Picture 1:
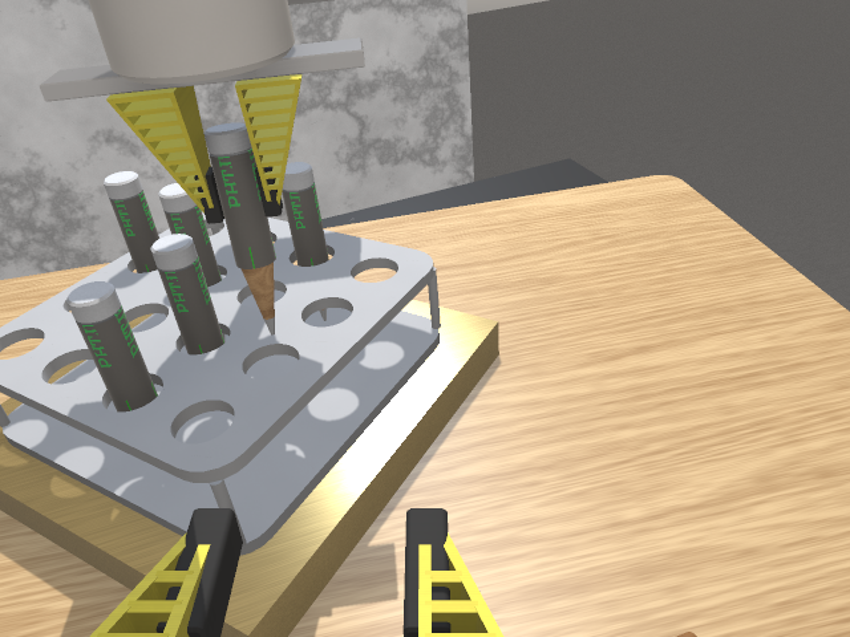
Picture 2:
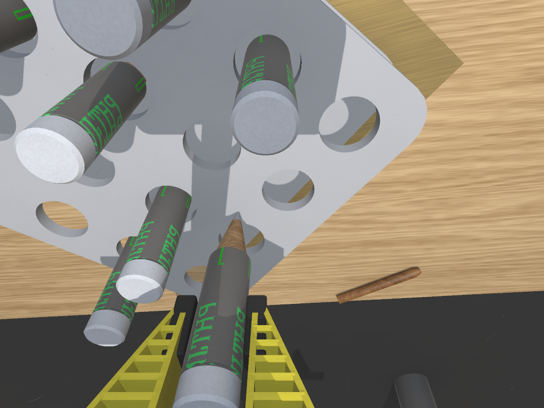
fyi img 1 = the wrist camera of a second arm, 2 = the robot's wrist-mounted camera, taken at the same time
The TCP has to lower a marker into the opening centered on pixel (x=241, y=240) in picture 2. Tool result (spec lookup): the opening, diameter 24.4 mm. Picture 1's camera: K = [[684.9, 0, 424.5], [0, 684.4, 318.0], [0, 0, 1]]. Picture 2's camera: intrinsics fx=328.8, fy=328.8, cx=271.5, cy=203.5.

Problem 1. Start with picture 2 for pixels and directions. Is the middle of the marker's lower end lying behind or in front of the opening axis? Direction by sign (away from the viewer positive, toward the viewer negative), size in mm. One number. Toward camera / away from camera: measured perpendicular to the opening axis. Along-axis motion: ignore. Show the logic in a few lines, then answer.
Picture 2: leading end at [238, 213], opening at [241, 240]
Picture 1: leading end at [272, 334], opening at [270, 361]
Let g be the gap along the axis, d the offset away from picture 2's camera, and s the offset to the right in picture 2
s ≈ -3.4 mm
In picture 2 it looks -13.1 mm out along the axis: 0.72 g + 0.7 d + 0.01 s = -13.1
In picture 1 it looks 11.4 mm out along the axis: 0.81 g - 0.55 d - 0.22 s = 11.4
Solving: g = 0.3 mm, d = -19.0 mm
Answer: -19.0
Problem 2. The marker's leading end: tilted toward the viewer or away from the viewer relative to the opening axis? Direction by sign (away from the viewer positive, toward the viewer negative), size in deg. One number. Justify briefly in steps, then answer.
If it were straight, the marker would be seen about 41° from end-on
It's seen about 34° from end-on
Its back end leans 41 - 34 = 7° toward the viewer, so its leading end points away from the viewer
Answer: +7
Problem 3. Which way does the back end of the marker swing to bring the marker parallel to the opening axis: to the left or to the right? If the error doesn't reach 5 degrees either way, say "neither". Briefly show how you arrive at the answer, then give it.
Leading end at [238, 213]
50 mm back along its center line: [225, 289]
If it were straight, that would be at [227, 300]
The difference has a component of 2.6 px to the left
At about 2.74 px/mm, that's 2.6 / 2.74 = 0.9 mm
Its back end leans asin(0.9 / 50) = 1° that way, so its leading end points to the right
Answer: neither
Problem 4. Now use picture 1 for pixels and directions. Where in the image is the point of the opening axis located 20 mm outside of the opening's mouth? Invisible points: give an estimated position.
[260, 323]
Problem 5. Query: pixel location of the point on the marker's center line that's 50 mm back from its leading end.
[249, 230]
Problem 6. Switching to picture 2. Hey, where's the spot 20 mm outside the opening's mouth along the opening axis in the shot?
[238, 270]
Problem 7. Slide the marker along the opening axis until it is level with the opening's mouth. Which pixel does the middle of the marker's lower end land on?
[238, 212]
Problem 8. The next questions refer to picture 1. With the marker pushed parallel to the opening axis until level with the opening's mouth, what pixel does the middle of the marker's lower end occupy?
[273, 334]
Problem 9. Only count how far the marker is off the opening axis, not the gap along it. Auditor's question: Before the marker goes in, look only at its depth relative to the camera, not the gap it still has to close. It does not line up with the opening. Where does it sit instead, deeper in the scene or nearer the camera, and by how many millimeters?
Deeper in the scene, 18.9 mm
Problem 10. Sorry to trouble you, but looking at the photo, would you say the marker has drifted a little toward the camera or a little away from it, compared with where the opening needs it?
away
